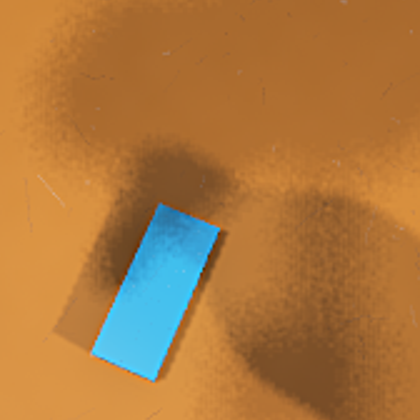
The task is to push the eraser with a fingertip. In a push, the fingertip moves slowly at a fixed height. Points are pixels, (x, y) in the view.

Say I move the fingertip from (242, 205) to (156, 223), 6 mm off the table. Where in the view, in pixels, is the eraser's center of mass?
(156, 293)

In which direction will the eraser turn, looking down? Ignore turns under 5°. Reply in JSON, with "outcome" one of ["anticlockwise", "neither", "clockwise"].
{"outcome": "anticlockwise"}
